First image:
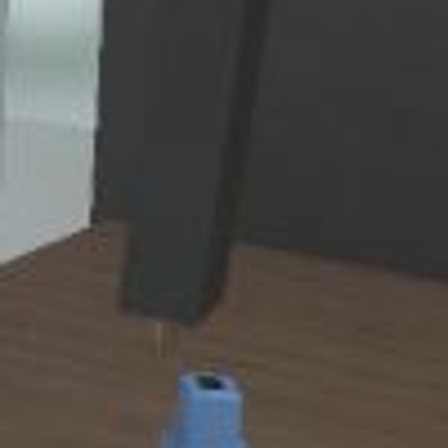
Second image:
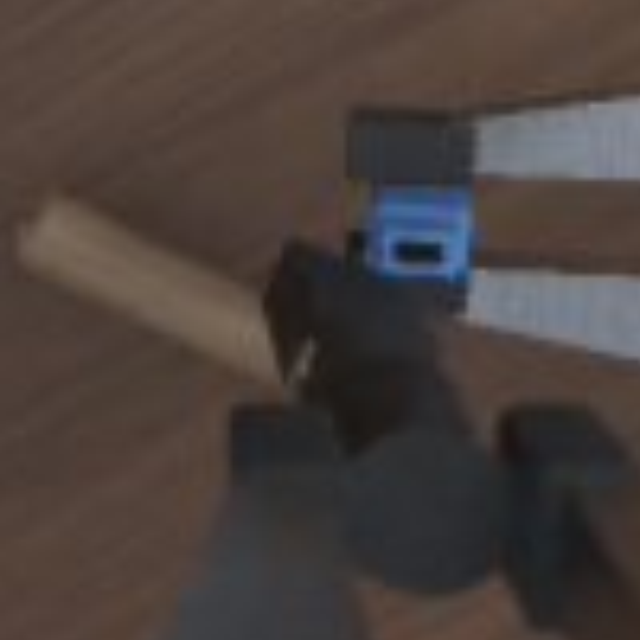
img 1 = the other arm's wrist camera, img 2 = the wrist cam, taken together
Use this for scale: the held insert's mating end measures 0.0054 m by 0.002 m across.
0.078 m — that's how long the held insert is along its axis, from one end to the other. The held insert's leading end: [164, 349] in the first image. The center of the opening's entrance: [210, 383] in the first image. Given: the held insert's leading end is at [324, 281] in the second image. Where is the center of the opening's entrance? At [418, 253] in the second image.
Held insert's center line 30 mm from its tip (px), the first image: [208, 58]
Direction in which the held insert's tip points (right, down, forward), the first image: [-0.11, 0.94, 0.33]
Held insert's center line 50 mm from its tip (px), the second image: [380, 404]
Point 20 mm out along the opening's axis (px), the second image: [420, 304]
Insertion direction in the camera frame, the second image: [0.15, -0.19, 0.97]
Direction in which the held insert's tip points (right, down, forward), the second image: [0.01, -0.12, 0.99]
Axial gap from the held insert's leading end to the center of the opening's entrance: 1.0 mm
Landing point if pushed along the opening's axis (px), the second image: [324, 278]
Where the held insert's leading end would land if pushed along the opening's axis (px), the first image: [164, 359]

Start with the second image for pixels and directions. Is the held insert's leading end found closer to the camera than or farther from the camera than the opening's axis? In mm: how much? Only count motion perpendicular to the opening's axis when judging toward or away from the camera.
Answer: Farther, 3.5 mm

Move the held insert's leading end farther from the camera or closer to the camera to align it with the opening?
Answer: Closer

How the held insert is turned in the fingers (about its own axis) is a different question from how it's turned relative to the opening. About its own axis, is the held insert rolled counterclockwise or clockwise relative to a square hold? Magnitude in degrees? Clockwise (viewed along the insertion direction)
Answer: Hard to tell from this view: probably between 31 degrees clockwise and 1 degree counterclockwise. A closer look or another angle would help.

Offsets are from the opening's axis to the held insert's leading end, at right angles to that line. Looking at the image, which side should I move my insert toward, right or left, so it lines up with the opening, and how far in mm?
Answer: Right, 10.2 mm

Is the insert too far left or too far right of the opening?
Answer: left

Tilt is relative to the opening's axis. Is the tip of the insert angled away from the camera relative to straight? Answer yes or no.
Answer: yes

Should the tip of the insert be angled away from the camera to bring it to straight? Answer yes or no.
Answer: no

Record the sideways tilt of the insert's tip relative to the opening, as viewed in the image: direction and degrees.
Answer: Left, 8°

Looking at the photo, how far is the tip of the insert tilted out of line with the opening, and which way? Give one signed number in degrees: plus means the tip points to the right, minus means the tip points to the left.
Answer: -8°

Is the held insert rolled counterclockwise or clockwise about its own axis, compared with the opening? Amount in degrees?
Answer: Hard to tell from this view: somewhere between 26 degrees clockwise and 6 degrees counterclockwise. I'd look again from closer, or from another side.

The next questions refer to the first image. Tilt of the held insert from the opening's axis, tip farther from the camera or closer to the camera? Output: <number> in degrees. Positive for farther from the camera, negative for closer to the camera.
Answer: 7

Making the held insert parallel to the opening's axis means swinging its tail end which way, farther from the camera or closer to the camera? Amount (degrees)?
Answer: Farther, 7 degrees
